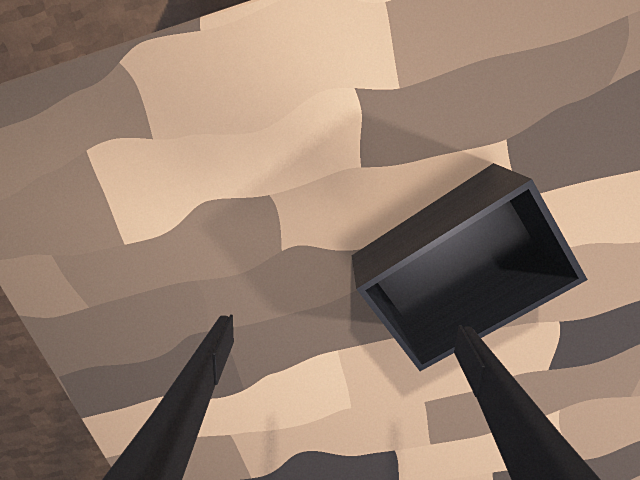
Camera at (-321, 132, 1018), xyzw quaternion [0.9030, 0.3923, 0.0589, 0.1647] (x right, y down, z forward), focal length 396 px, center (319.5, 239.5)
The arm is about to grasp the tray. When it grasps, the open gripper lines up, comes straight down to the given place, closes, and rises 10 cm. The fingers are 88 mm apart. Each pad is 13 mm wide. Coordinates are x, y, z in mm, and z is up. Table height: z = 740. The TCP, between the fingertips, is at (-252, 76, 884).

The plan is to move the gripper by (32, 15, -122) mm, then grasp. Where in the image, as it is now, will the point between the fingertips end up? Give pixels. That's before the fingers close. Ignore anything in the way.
(384, 250)

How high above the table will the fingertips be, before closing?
22 mm

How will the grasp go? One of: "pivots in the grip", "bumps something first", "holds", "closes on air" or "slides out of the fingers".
holds
